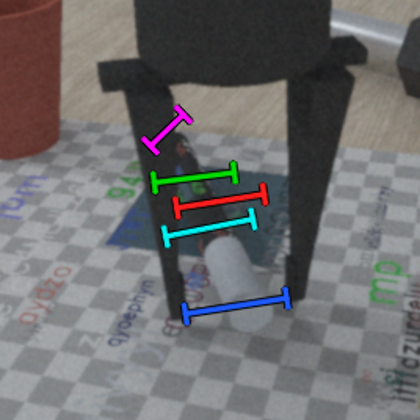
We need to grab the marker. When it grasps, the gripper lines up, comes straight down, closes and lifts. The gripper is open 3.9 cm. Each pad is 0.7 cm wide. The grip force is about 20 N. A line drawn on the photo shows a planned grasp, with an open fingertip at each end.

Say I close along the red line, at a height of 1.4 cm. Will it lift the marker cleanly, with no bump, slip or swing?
No.
